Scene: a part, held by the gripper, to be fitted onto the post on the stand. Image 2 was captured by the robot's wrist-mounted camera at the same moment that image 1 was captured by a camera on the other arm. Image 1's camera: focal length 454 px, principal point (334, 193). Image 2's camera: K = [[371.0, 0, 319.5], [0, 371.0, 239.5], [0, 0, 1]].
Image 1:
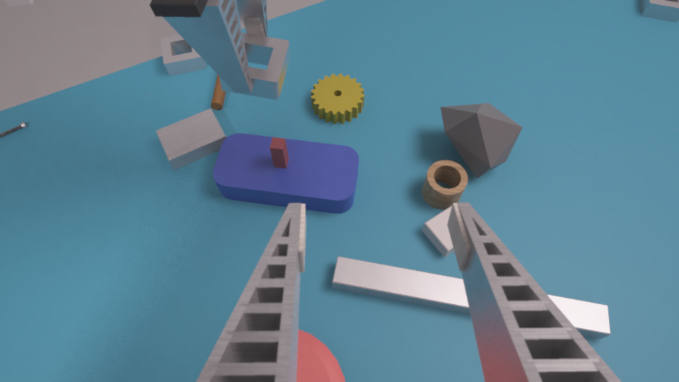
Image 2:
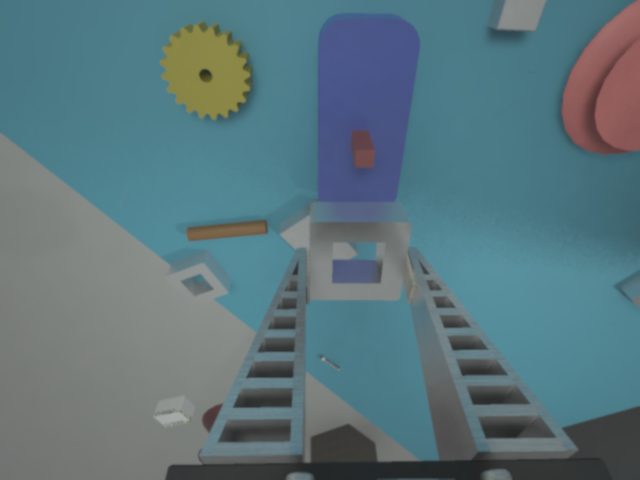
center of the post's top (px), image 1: (277, 143)
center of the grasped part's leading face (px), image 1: (256, 74)
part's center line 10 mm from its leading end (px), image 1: (255, 61)
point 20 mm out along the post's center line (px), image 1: (273, 123)
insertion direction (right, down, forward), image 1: [0.01, 0.49, 0.87]
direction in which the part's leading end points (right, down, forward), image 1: [-0.08, 0.49, 0.87]
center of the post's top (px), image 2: (364, 158)
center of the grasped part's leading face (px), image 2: (354, 240)
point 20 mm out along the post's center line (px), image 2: (370, 180)
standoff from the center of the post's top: 50.6 mm
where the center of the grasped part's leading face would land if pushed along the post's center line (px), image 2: (344, 174)
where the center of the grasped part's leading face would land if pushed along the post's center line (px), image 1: (268, 130)
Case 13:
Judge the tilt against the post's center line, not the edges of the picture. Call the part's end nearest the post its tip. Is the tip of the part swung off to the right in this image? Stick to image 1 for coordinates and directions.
No.
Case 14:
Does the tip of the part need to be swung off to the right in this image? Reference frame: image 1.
Yes.
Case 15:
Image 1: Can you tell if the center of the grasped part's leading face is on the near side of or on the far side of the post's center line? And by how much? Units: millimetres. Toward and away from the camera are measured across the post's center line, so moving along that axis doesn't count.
11.0 mm to the far side
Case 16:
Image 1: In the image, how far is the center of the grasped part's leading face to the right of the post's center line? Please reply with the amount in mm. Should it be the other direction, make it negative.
-3.8
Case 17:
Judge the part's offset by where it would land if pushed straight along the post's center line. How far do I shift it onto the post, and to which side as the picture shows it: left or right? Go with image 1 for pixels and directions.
3.8 mm to the right
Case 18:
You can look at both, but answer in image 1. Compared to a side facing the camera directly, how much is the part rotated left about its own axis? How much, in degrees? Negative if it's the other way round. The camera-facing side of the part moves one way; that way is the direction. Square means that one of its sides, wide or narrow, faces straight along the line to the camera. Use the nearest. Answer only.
17
